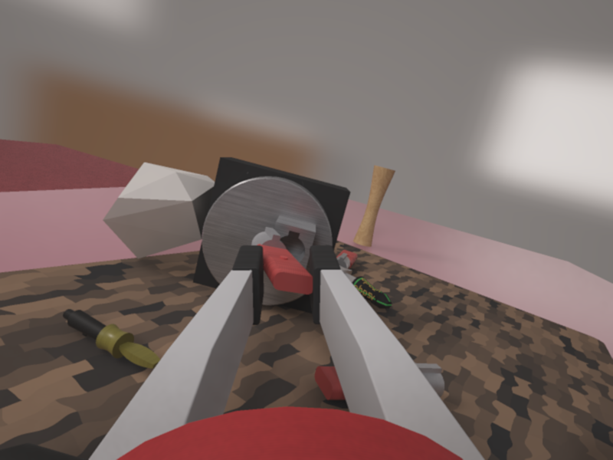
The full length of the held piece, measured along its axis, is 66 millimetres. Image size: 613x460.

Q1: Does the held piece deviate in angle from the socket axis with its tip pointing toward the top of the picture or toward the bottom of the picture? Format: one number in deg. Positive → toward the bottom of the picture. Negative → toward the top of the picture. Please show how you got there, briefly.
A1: Tip at [264, 244]
50 mm back along its center line: [285, 271]
If it were straight, that would be at [250, 270]
The difference has a component of 2.4 px toward the bottom of the picture
At about 2.17 px/mm, that's 2.4 / 2.17 = 1.1 mm
Its tail end leans asin(1.1 / 50) = 1° that way, so its tip points toward the top of the picture
So: -1
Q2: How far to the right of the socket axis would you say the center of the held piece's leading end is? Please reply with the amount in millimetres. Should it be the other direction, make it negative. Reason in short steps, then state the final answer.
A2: Tip at [264, 244], socket at [289, 250]
Gap along the axis ≈ 4.0 mm
Pushed straight in, it lands at [265, 243]
Its miss has a component of 23.8 px to the left
Scale that way ≈ 1.73 px/mm
Offset = 23.8 / 1.73 = 13.8 mm
So: -13.8
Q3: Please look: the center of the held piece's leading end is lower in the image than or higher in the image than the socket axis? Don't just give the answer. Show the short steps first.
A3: Tip at [264, 244], socket at [289, 250]
Gap along the axis ≈ 4.0 mm
Pushed straight in, it lands at [265, 243]
Its miss has a component of 7.1 px toward the top of the picture
Scale that way ≈ 1.7 px/mm
Offset = 7.1 / 1.7 = 4.2 mm
So: higher
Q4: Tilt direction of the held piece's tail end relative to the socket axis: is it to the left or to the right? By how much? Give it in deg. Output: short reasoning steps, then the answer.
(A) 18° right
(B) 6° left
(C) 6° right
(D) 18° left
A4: Tip at [264, 244]
50 mm back along its center line: [285, 271]
If it were straight, that would be at [250, 270]
The difference has a component of 34.0 px to the right
At about 2.25 px/mm, that's 34.0 / 2.25 = 15.1 mm
Its tail end leans asin(15.1 / 50) = 18° that way, so its tip points to the left
So: A
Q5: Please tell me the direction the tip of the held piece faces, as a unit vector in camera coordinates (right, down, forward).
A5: [-0.27, -0.20, 0.94]
